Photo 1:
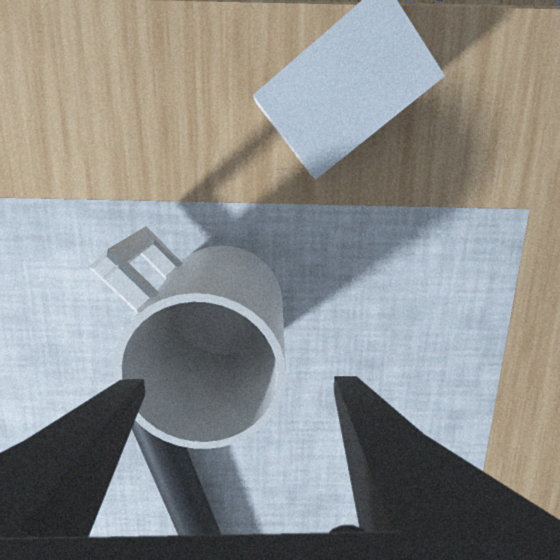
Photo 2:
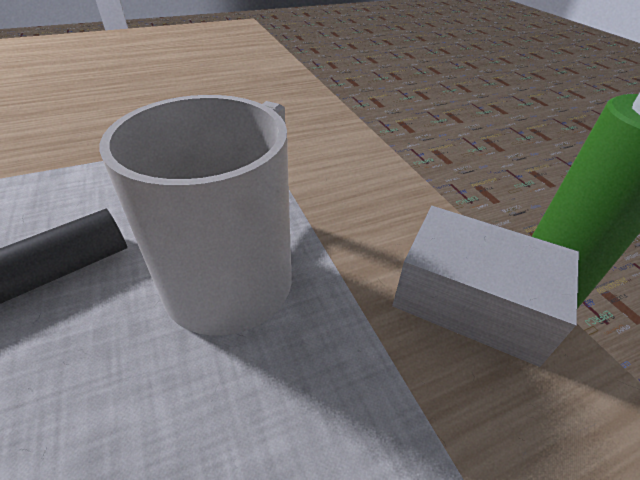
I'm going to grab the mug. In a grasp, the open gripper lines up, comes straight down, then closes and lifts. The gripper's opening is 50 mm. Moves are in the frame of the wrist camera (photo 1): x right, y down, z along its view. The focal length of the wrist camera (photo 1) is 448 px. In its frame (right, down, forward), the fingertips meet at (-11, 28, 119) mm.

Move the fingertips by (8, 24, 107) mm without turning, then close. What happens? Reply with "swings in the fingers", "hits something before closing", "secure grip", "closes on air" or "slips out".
secure grip

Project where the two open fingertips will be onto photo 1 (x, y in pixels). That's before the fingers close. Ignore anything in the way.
(225, 383) and (324, 382)

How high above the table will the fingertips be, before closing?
61 mm

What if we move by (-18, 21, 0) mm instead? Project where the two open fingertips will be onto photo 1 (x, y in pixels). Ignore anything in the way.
(74, 463) and (264, 460)

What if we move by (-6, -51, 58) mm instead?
(174, 220) and (301, 218)

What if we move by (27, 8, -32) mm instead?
(234, 464) and (493, 460)

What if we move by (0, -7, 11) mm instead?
(155, 352) and (329, 350)

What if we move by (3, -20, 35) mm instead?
(185, 303) and (331, 301)

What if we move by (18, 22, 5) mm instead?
(216, 460) and (397, 457)

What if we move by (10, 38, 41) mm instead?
(207, 465) and (348, 462)
